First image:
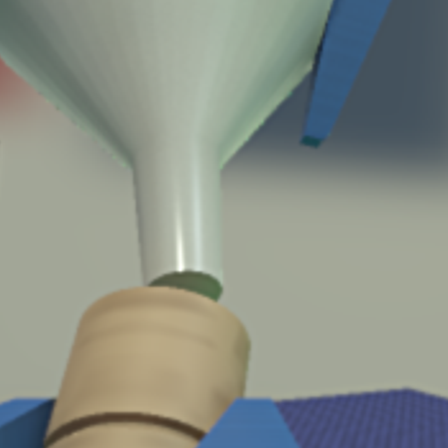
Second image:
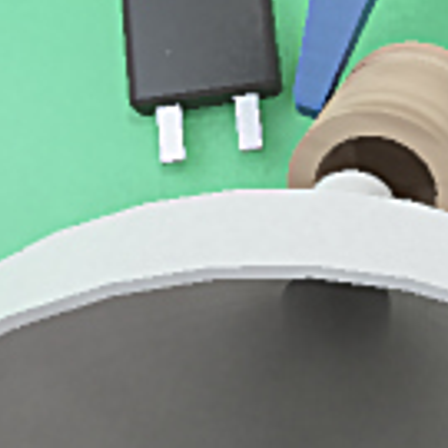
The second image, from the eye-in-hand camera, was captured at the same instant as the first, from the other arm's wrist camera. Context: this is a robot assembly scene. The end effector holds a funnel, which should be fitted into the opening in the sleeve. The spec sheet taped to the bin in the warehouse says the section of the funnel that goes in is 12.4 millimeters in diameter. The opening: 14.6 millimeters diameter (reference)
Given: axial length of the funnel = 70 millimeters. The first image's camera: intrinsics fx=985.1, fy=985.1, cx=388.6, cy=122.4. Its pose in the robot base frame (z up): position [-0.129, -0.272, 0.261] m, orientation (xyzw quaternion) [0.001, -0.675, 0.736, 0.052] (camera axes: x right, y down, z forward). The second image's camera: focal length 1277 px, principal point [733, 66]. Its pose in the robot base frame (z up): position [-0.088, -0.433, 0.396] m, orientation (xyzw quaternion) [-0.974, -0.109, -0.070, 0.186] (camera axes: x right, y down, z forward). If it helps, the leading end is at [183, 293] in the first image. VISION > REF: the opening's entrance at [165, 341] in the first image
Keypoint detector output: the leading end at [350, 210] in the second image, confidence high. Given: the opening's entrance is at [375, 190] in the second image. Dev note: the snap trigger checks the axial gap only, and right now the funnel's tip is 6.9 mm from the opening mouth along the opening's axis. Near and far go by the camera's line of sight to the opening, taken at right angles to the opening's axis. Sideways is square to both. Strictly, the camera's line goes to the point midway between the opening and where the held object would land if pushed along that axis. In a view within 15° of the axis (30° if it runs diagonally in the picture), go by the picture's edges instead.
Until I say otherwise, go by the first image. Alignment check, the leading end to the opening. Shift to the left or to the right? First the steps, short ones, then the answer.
Leading end at [183, 293], opening at [165, 341]
Gap along the axis ≈ 6.9 mm
Pushed straight in, it lands at [174, 337]
Its miss has a component of 8.6 px to the right
Scale that way ≈ 8.25 px/mm
Offset = 8.6 / 8.25 = 1.0 mm
=> Left
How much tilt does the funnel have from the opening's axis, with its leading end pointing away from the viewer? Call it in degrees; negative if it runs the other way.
+3
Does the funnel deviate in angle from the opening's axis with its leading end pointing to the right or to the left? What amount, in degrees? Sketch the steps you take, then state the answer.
Leading end at [183, 293]
50 mm back along its center line: [170, 35]
If it were straight, that would be at [230, 56]
The difference has a component of 63.0 px to the left
At about 6.21 px/mm, that's 63.0 / 6.21 = 10.1 mm
Its tail end leans asin(10.1 / 50) = 12° that way, so its leading end points to the right
=> Right, 12°
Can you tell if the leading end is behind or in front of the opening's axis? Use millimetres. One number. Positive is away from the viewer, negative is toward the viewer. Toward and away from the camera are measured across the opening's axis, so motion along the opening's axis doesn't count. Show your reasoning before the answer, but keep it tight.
The first image: leading end at [183, 293], opening at [165, 341]
The second image: leading end at [350, 210], opening at [375, 190]
Let g be the gap along the axis, d the offset away from the first image's camera, and s the offset to the right in the first image
s ≈ 1.0 mm
In the first image it looks 6.2 mm out along the axis: 0.82 g - 0.58 d = 6.2
In the second image it looks 3.2 mm out along the axis: 0.52 g + 0.77 d + 0.36 s = 3.2
Solving: g = 6.9 mm, d = -1.0 mm
=> -1.0
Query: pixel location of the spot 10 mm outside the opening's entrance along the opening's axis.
[178, 278]
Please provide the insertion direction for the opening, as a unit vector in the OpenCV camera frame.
[0.00, 0.66, -0.75]
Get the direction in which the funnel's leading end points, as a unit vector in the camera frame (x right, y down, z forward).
[0.18, 0.72, -0.67]
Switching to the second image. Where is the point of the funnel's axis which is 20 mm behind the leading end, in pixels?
[336, 300]
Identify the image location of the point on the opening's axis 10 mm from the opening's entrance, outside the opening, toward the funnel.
[352, 232]
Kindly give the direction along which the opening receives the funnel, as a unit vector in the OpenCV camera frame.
[0.00, -0.38, 0.93]
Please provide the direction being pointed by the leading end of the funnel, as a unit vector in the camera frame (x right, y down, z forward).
[-0.21, -0.34, 0.92]
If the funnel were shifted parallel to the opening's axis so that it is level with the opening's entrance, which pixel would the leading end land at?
[367, 182]
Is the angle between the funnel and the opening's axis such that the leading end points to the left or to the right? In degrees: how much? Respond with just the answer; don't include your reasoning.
Left, 9°
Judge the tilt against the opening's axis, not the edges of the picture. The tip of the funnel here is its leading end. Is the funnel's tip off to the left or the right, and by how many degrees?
The left, 9°
